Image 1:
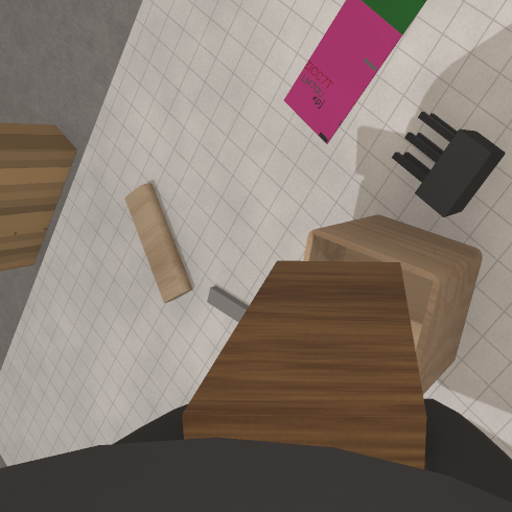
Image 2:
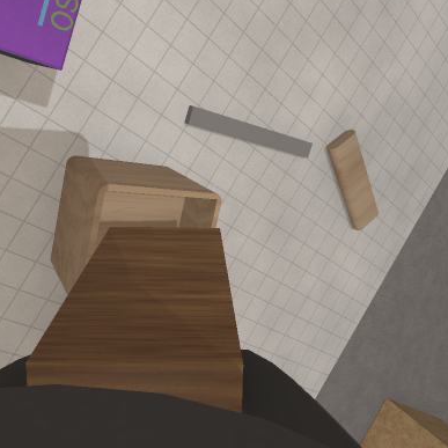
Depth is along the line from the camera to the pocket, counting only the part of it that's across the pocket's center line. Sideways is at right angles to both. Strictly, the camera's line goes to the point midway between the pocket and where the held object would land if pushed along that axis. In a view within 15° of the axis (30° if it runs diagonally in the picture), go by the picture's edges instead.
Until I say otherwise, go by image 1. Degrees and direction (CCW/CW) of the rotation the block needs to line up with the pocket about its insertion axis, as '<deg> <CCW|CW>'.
11 CW
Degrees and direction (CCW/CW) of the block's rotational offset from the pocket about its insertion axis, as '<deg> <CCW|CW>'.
11 CCW
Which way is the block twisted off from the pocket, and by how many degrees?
Counterclockwise, 11°
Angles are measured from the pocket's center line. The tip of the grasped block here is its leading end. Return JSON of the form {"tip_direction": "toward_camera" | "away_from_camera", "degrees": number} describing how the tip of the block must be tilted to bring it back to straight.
{"tip_direction": "toward_camera", "degrees": 22}
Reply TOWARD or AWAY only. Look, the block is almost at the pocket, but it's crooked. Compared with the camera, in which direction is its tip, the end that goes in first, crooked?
AWAY
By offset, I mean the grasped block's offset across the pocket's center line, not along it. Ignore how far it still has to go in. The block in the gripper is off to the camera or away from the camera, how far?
To the camera, 3 mm.
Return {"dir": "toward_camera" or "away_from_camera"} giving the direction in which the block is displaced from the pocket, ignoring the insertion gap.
{"dir": "toward_camera"}
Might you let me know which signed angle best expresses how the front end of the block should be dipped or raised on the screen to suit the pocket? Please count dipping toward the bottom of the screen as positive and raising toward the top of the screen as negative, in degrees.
+20°
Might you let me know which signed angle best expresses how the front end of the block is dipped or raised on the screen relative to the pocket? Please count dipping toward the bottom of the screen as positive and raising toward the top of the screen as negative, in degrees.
-20°
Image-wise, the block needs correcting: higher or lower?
Lower
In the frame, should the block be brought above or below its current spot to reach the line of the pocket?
Below
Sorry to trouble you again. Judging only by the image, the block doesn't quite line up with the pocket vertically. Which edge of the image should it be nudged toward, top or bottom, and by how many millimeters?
Bottom, 3 mm
